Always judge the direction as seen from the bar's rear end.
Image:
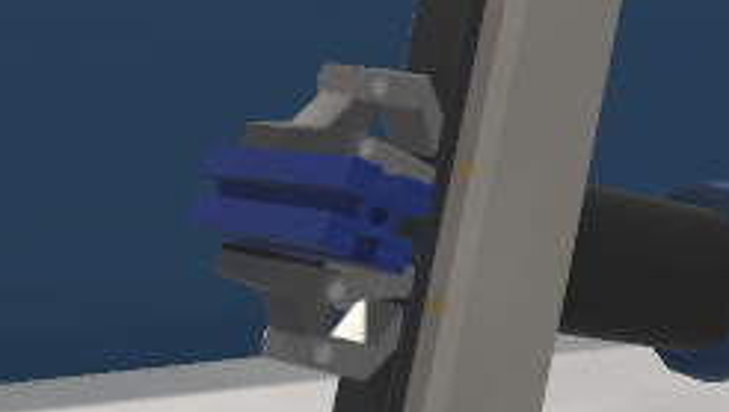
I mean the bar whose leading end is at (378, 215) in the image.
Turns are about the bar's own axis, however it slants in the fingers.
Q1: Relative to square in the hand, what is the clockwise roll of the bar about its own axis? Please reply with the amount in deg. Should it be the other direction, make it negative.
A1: -9.8
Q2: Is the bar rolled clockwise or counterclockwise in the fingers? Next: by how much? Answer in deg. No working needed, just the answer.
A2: 9.8° counterclockwise
